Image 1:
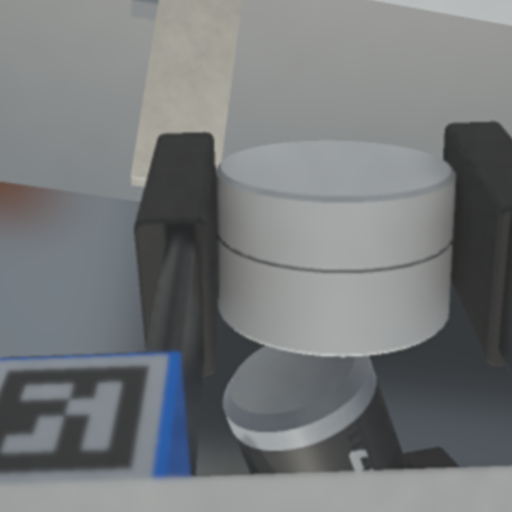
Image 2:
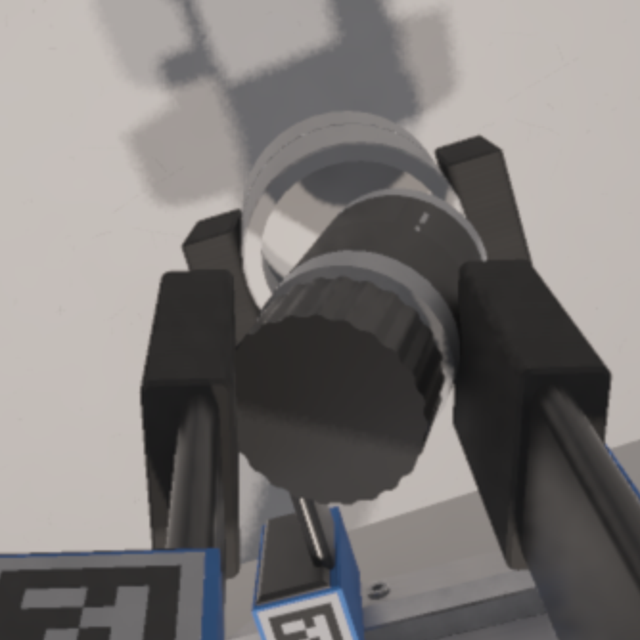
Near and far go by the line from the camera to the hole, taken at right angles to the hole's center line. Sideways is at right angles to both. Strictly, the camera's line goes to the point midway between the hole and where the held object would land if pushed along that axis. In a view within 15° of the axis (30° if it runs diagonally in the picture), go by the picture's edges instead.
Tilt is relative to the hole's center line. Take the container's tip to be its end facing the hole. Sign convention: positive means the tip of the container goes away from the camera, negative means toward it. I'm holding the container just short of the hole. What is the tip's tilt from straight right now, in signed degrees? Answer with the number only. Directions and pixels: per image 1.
-7
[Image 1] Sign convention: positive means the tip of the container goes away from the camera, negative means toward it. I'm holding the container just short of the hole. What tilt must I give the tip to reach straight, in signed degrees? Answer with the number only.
7
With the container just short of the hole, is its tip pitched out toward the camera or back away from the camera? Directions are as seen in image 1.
Out toward the camera
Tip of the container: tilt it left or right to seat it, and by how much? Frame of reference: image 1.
Right by 18°
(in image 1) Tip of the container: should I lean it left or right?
Right.
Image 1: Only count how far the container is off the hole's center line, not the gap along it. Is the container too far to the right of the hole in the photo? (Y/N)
N
